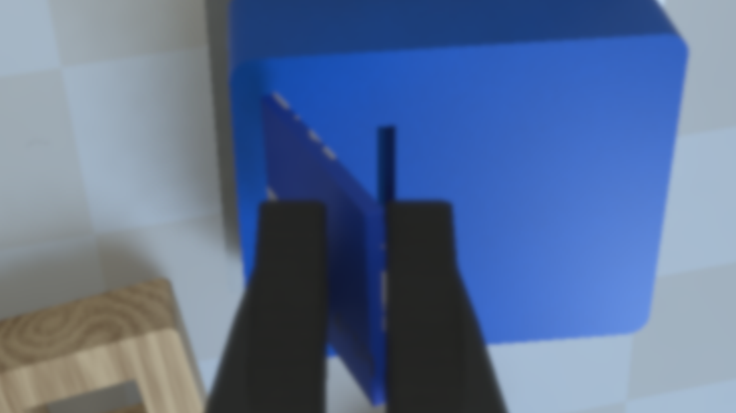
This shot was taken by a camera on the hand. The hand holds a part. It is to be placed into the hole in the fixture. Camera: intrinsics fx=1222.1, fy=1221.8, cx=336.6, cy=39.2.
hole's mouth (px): (386, 201)
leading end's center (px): (274, 179)
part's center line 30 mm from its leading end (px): (371, 302)
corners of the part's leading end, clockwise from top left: (259, 95), (275, 92), (287, 258), (272, 262)
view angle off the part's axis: 33 degrees
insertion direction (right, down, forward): [-0.09, -0.50, 0.86]
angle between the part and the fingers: 30 degrees
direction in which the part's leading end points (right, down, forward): [-0.39, -0.34, 0.86]
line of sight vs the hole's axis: 39 degrees
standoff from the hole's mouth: 3.0 mm
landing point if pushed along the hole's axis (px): (273, 165)
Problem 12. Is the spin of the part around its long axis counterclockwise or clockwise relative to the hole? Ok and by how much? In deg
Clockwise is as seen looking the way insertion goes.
clockwise, 1 degree
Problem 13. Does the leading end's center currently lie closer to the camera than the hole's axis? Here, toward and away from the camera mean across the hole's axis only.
yes
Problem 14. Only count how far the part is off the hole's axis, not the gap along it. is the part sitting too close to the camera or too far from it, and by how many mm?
too close to the camera, 8.5 mm
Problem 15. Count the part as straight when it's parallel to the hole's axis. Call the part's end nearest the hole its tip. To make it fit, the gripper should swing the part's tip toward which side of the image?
Right
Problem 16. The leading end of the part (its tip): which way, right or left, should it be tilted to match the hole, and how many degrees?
Right, 19°
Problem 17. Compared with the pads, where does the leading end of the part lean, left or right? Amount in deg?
left, 24 degrees
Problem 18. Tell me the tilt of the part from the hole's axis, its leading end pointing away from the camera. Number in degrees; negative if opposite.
7
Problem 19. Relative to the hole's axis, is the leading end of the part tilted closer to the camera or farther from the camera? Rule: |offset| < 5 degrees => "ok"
farther
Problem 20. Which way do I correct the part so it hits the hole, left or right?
right
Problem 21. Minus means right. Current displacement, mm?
14.0 mm
